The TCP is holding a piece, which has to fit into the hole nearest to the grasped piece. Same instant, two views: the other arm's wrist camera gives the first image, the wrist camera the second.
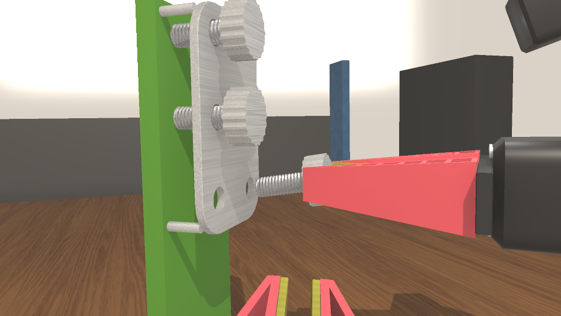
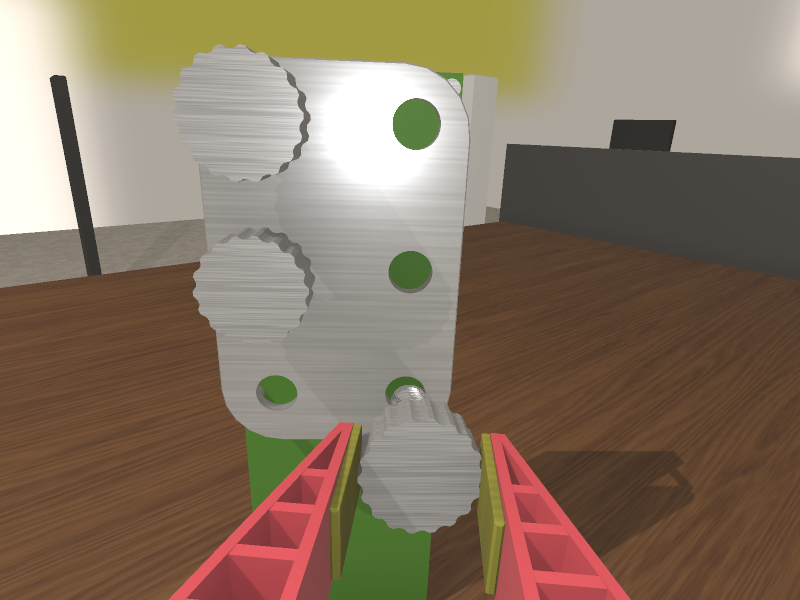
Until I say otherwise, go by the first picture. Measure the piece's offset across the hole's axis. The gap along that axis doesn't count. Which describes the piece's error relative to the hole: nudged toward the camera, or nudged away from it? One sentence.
It's nudged away from the camera.
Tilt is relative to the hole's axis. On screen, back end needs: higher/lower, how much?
Lower, 8°
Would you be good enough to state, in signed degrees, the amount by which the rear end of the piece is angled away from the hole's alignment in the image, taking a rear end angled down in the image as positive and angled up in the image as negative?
-8°
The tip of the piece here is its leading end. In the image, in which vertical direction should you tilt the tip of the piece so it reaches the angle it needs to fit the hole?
Up
